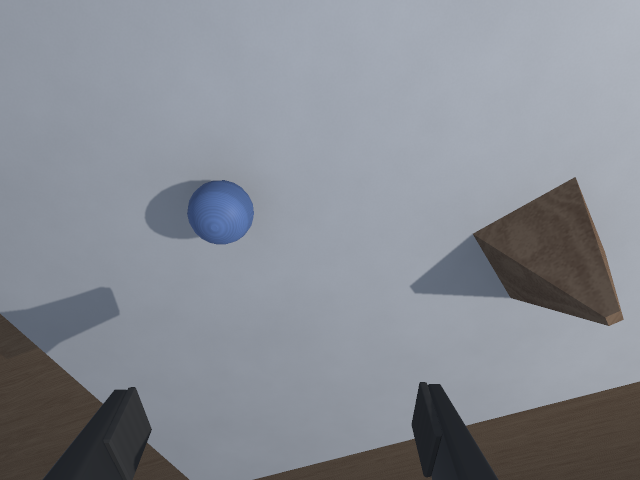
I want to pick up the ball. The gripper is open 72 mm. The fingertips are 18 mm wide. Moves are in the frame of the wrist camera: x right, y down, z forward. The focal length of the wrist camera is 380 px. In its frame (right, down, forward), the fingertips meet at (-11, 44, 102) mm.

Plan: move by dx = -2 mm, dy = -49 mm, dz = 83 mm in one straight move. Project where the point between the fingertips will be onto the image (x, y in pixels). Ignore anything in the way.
(294, 229)

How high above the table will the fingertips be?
17 mm

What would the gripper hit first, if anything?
The ball

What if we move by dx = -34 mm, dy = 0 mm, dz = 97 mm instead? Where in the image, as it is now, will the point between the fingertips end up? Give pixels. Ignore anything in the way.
(233, 324)
